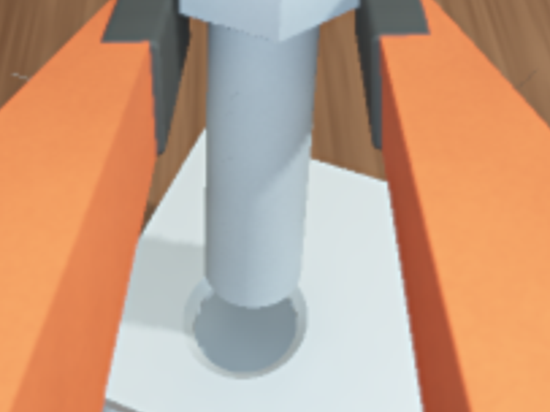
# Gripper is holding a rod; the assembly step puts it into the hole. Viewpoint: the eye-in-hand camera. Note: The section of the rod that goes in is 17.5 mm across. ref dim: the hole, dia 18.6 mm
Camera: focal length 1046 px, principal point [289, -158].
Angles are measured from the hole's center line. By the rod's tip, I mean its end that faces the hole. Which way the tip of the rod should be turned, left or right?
It should be turned to the right.
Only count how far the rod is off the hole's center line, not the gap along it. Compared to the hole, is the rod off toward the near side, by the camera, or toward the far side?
Toward the far side, 5 mm.
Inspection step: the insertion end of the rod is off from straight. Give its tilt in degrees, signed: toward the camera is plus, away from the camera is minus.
6°
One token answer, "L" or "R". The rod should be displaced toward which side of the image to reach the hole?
L
